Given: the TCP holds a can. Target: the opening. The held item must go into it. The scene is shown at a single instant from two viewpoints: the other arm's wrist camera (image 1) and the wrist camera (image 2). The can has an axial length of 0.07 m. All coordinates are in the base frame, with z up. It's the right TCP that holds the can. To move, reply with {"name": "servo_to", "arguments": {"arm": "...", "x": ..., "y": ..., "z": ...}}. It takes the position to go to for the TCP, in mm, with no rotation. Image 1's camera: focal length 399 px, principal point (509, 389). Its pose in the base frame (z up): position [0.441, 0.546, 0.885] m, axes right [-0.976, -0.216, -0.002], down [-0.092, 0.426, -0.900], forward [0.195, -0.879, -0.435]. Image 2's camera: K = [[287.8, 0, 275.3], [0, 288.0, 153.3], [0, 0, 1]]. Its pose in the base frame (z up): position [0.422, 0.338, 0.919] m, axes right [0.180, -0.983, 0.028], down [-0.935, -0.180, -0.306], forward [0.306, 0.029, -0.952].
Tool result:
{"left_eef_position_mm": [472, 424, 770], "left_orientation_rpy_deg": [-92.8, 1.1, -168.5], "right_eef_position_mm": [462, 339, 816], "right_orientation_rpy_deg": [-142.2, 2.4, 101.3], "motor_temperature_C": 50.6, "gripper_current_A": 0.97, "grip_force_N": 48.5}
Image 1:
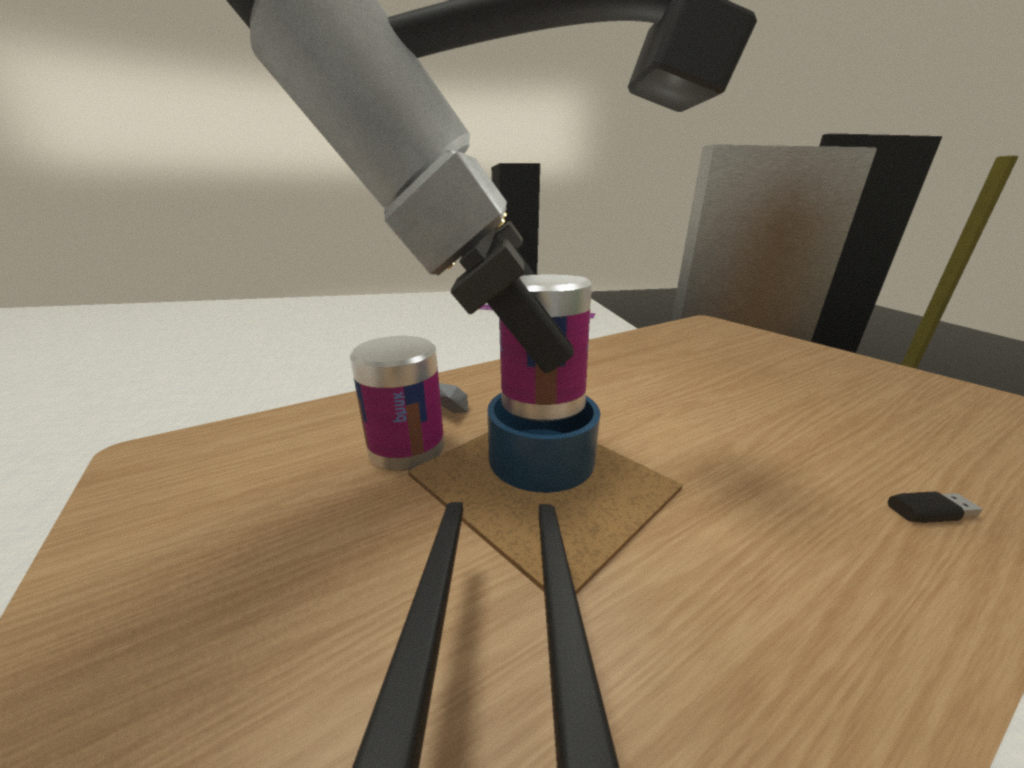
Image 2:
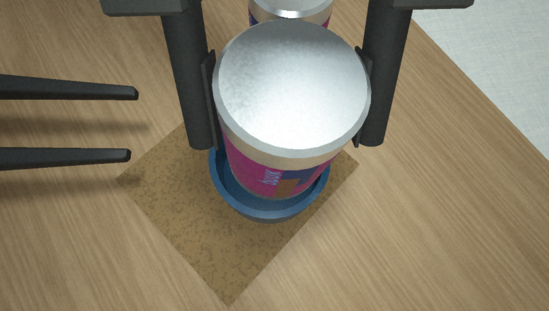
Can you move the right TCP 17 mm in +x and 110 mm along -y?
{"name": "servo_to", "arguments": {"arm": "right", "x": 479, "y": 229, "z": 816}}

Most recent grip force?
48.5 N

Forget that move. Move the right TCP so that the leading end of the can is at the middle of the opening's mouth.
{"name": "servo_to", "arguments": {"arm": "right", "x": 462, "y": 341, "z": 815}}
